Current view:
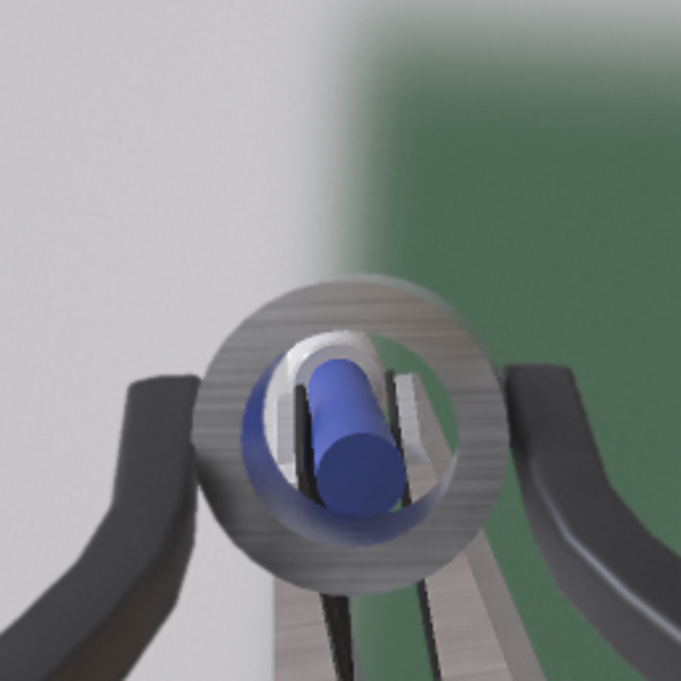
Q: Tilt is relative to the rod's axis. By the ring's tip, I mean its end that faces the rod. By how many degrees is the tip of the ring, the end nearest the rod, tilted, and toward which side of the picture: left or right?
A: 8.1° to the right

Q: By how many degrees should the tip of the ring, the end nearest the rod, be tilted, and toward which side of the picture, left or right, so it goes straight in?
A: 8.1° to the left

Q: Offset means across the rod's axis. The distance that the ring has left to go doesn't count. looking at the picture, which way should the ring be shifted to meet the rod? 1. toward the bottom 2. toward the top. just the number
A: 1

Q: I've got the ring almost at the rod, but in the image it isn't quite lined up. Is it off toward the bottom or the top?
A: top

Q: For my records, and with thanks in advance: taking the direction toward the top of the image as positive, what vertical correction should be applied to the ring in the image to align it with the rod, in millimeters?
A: -7.2 mm
